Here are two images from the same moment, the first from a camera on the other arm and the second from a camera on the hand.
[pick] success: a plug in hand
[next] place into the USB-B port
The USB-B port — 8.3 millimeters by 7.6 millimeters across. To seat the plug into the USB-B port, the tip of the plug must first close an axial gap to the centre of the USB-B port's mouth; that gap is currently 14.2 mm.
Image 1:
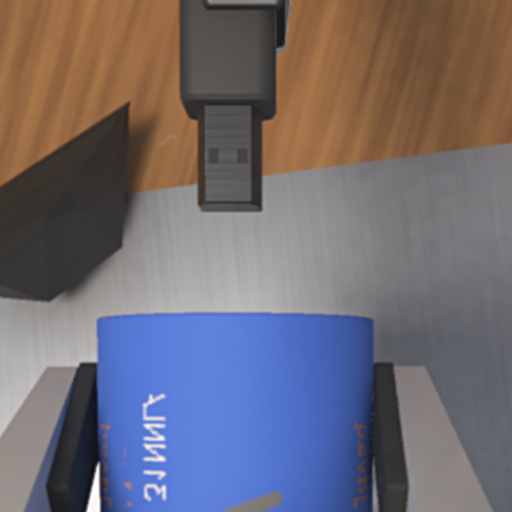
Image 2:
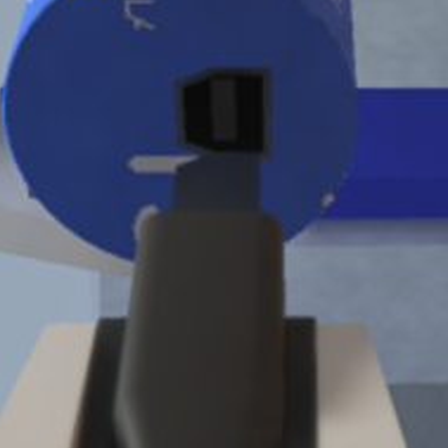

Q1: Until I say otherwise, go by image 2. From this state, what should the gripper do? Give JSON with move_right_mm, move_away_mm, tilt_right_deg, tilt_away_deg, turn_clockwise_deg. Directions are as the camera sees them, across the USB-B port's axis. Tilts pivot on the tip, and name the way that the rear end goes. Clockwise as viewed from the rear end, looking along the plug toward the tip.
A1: {"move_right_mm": -0.1, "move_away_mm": 0.1, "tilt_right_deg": 0, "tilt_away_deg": 0, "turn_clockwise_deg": 0}
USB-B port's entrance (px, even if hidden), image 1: (230, 321)
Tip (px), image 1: (230, 208)
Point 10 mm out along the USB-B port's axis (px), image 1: (230, 241)
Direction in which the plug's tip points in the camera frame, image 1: [0.00, 1.00, 0.07]
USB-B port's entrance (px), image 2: (223, 114)
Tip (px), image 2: (218, 192)
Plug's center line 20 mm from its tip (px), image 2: (209, 325)
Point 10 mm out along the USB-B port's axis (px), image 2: (219, 168)
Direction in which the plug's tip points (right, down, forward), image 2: [0.00, -0.61, 0.79]
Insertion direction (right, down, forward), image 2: [0.00, -0.61, 0.79]
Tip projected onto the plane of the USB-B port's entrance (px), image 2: (224, 113)
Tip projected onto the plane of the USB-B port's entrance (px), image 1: (230, 321)
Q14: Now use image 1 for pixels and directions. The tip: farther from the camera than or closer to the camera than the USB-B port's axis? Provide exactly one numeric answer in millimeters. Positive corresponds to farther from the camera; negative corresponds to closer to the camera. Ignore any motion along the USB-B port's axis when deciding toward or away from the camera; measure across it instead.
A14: 0
